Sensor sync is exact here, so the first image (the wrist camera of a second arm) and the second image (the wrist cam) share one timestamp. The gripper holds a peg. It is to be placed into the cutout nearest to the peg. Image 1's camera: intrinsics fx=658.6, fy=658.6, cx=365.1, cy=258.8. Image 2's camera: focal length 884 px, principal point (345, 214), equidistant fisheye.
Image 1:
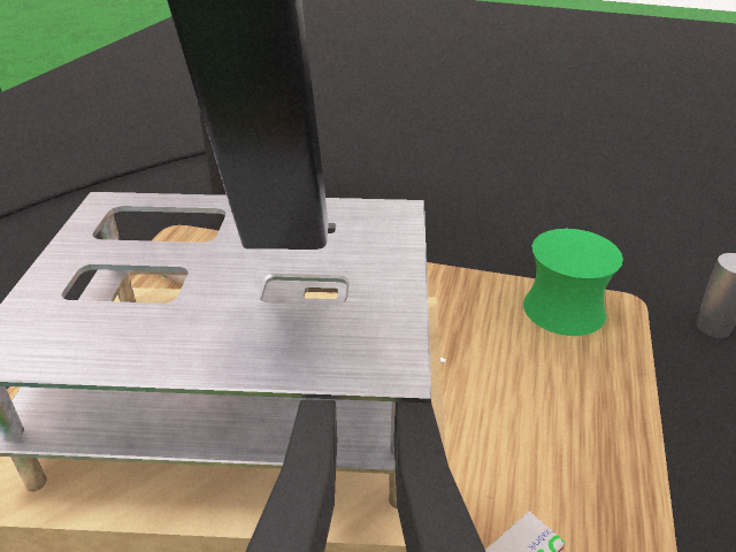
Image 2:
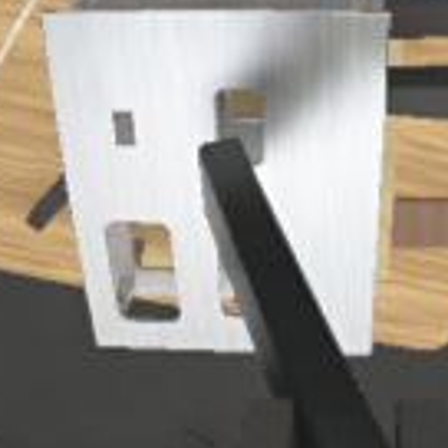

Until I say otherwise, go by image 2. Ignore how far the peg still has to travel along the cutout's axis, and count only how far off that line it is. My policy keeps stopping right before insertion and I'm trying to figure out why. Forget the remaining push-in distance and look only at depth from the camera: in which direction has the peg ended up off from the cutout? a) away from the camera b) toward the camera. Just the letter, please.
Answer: a
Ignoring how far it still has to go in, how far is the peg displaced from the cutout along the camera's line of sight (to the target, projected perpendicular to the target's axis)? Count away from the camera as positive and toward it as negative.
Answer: +4.5 mm
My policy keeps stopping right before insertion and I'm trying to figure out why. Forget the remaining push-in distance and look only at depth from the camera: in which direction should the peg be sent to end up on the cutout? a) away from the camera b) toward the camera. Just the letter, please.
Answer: b
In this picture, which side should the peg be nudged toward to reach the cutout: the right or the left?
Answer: It should be nudged toward the right.
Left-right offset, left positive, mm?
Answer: 1.5 mm
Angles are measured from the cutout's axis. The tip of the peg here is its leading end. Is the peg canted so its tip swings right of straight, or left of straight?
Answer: Left
